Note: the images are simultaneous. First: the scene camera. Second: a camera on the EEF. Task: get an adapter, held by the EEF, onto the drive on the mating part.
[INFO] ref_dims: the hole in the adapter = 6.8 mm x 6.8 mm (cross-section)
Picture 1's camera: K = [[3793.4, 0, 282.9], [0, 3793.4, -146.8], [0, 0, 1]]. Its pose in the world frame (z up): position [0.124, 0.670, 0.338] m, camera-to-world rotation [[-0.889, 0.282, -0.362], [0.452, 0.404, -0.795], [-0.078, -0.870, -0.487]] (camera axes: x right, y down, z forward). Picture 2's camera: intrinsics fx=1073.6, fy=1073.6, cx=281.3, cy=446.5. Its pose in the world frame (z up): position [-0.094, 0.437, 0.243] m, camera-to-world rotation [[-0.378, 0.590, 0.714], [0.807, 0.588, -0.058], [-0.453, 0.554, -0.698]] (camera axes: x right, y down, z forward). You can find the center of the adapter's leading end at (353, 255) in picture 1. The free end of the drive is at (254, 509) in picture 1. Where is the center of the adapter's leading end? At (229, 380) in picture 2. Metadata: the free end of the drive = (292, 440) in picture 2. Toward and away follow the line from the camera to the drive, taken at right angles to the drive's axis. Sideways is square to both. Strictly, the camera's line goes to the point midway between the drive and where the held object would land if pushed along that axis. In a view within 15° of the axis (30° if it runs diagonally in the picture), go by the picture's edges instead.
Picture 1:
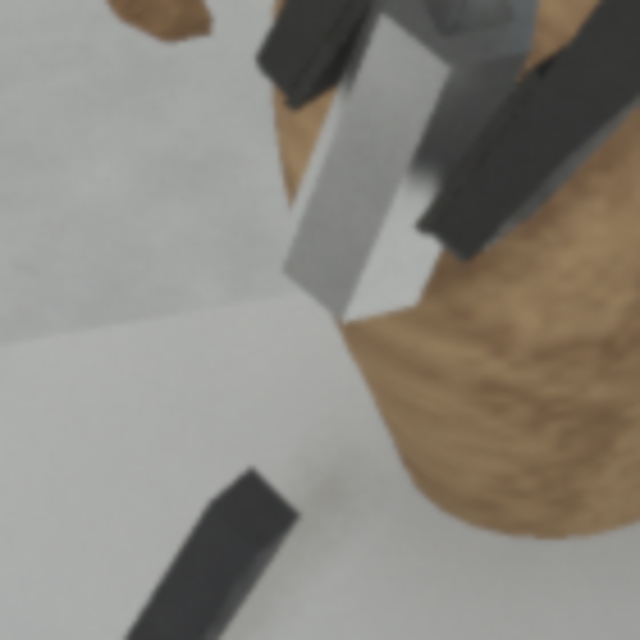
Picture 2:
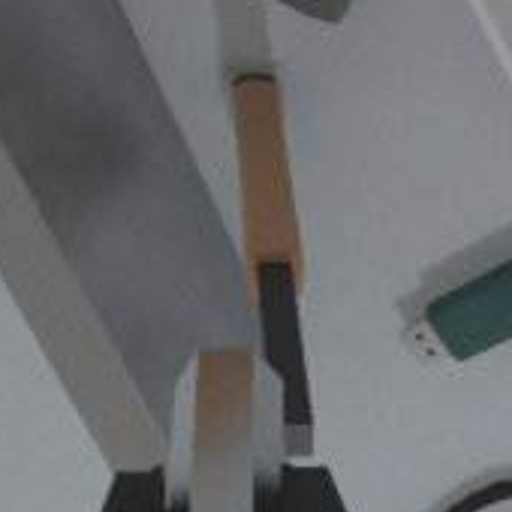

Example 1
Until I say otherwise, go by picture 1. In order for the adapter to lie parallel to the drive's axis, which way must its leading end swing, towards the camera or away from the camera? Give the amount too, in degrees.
towards, 9 degrees
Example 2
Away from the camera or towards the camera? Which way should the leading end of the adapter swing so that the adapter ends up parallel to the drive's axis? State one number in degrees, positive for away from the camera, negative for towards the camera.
-9
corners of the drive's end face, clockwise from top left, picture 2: (272, 425), (314, 424), (312, 456), (272, 457)
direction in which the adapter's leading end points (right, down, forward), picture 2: [-0.02, -0.75, 0.67]
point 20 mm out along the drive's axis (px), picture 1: (331, 390)
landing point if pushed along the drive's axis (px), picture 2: (227, 335)
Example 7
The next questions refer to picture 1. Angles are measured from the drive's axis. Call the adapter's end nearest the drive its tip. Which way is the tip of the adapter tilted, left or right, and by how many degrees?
Right, 5 degrees
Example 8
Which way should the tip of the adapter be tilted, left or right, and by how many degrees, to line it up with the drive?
Left, 5 degrees
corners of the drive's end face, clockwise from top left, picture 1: (205, 503), (251, 465), (302, 515), (257, 555)
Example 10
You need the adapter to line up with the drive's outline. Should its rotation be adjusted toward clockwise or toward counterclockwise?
It should be adjusted toward counterclockwise.
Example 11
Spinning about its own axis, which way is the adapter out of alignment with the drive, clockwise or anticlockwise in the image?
It's out clockwise.
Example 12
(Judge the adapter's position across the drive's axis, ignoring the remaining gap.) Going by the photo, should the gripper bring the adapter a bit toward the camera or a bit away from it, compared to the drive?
A bit toward the camera, 21.2 mm.
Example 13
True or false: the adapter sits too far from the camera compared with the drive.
True
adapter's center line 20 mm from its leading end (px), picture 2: (226, 497)
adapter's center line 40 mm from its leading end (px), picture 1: (454, 14)
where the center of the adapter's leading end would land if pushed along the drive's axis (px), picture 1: (312, 321)
